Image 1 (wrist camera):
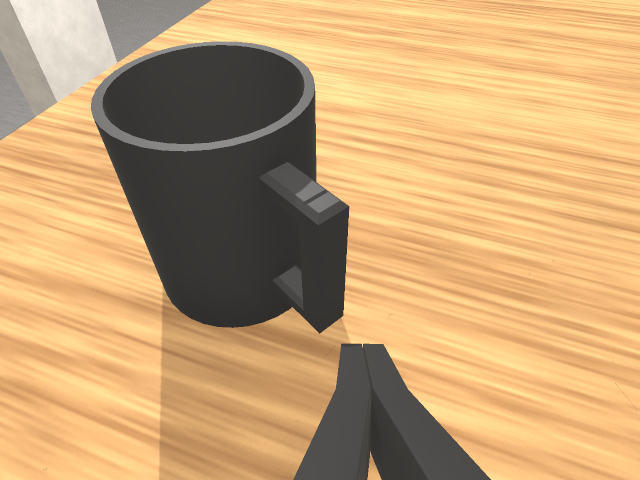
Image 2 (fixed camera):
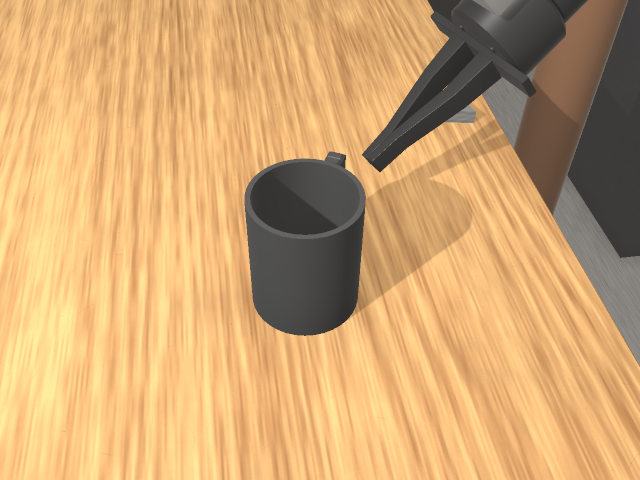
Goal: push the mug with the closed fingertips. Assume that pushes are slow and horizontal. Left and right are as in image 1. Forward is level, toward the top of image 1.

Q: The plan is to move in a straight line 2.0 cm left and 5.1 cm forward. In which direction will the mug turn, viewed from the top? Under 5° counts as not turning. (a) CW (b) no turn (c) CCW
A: c

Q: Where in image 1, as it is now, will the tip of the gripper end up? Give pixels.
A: [296, 238]

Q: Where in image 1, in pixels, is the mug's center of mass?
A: [237, 208]

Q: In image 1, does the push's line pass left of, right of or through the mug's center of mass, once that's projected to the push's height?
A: Right of it
